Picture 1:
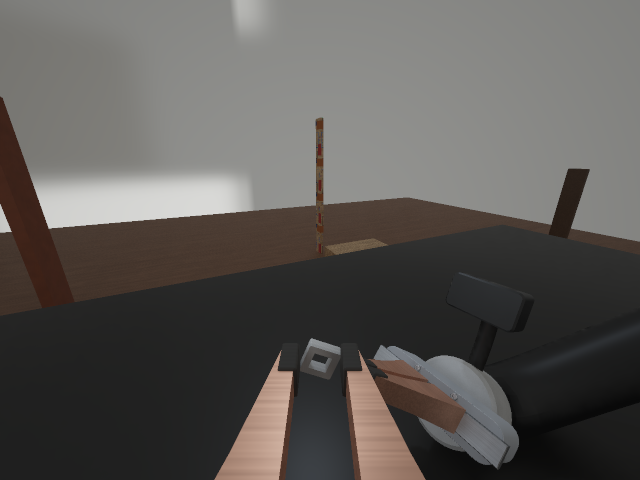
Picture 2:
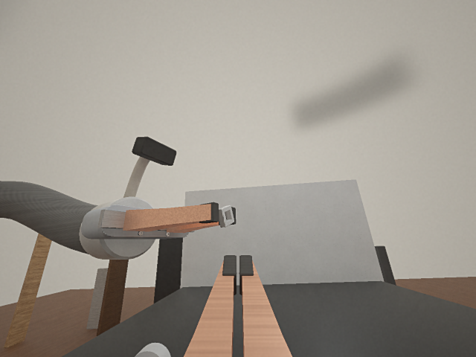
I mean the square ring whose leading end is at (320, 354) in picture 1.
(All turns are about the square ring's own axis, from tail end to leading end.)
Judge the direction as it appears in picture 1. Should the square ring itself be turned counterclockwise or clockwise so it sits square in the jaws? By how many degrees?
Counterclockwise, 21°
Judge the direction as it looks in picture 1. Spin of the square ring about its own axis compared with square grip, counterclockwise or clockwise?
Clockwise
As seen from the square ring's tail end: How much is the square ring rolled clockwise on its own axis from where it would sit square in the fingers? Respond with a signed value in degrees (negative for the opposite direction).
21
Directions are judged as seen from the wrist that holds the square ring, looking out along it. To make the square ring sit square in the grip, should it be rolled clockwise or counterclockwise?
Counterclockwise
